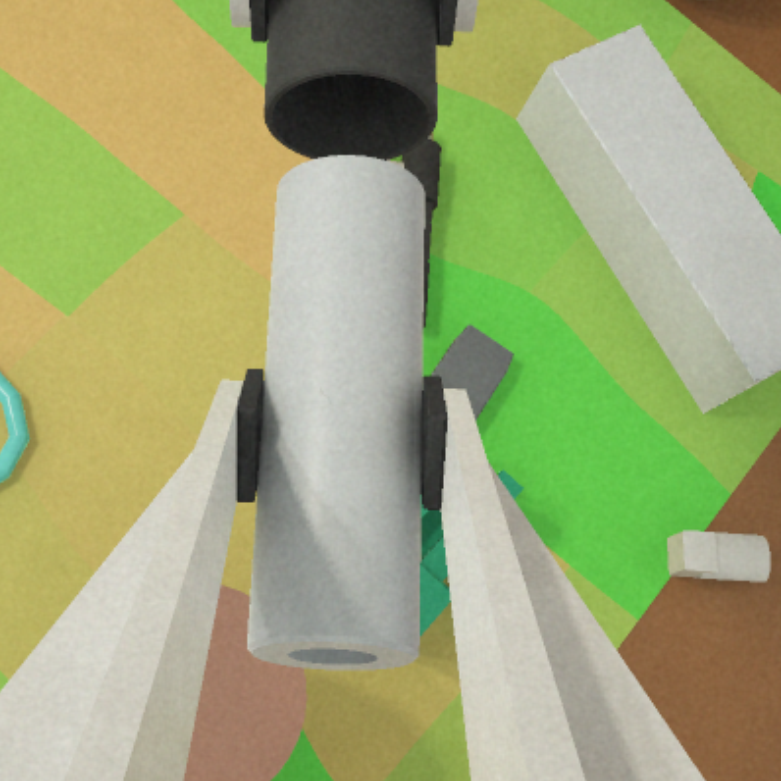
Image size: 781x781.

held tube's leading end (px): (350, 195)
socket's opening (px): (350, 120)
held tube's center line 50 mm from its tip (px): (336, 549)
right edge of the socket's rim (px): (428, 121)
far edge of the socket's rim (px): (349, 161)
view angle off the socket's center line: 57°
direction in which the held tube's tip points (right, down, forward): [0.04, -0.92, 0.39]
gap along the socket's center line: 13 mm
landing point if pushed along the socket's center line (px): (352, 112)
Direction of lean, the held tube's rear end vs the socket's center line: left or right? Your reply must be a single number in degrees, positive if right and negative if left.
-1
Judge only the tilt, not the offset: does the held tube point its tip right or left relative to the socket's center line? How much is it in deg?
right, 1°
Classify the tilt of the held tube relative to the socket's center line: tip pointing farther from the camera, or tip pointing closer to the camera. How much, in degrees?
farther, 1°
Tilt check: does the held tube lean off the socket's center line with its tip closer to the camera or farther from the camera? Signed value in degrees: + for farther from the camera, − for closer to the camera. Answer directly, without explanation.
1
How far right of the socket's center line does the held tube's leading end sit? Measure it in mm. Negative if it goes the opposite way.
0
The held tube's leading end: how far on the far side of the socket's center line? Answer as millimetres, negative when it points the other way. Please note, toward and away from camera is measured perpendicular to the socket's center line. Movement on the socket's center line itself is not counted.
-2
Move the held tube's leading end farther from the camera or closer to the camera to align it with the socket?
farther
